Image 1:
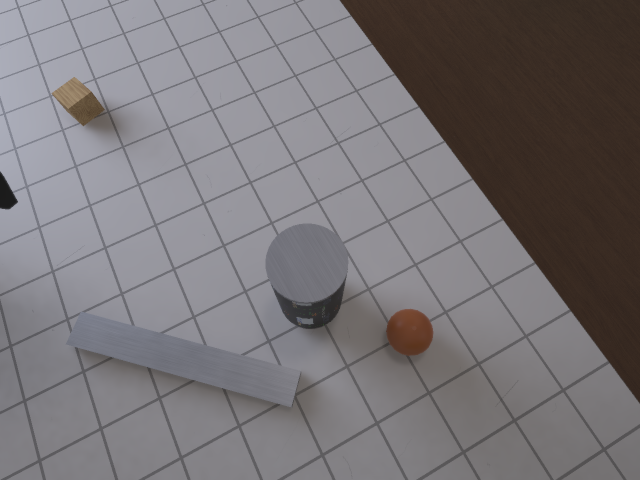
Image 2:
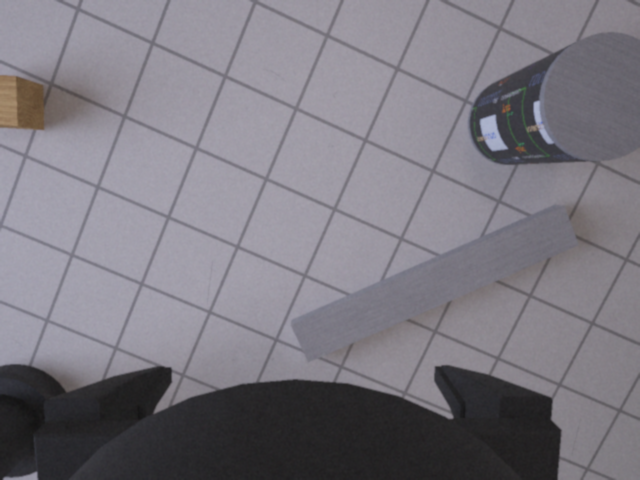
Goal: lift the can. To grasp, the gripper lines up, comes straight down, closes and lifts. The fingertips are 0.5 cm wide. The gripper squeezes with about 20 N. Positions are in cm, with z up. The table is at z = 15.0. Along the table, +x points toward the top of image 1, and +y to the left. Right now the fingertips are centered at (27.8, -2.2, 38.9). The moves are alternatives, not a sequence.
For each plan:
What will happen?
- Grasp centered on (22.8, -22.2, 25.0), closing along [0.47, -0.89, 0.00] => It slips out as the fingers close.
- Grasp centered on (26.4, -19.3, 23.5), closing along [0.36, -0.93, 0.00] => A finger hits the can on the way in.
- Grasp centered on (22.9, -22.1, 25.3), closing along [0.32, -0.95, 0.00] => It slips out as the fingers close.
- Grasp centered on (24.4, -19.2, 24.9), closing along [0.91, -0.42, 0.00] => A finger hits the can on the way in.
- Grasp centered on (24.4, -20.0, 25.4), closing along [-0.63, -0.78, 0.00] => It's held firmly, and lifts cleanly.
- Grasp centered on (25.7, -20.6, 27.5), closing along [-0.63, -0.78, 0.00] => The fingers miss it, and close on air.
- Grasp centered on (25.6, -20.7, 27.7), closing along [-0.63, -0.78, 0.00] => The fingers miss it, and close on air.
